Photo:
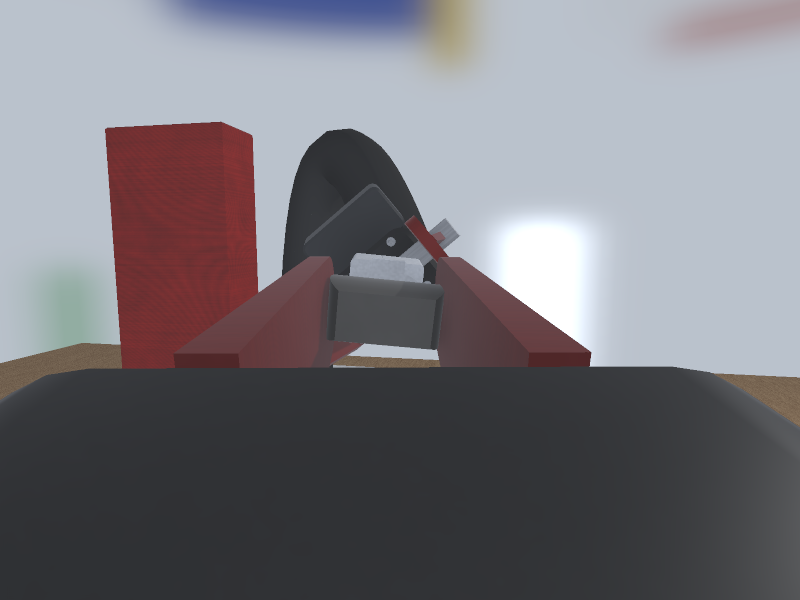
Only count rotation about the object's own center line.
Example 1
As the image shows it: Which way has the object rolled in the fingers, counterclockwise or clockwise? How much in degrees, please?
6 degrees clockwise
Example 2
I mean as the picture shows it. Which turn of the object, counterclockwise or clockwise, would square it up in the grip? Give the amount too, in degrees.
6 degrees counterclockwise
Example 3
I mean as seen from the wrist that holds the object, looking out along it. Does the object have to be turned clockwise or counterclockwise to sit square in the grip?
Counterclockwise
